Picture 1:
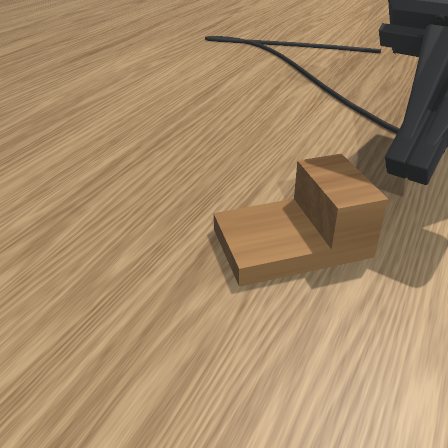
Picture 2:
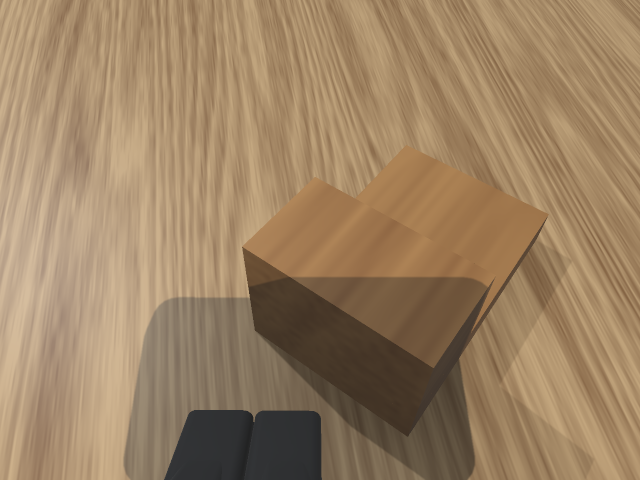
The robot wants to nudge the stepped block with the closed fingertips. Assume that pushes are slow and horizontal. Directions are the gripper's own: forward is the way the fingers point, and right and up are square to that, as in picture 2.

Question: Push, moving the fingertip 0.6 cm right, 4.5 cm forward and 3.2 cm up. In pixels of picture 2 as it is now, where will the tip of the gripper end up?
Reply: (300, 215)

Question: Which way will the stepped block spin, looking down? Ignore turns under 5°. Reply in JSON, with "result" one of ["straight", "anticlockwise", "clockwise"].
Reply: {"result": "clockwise"}
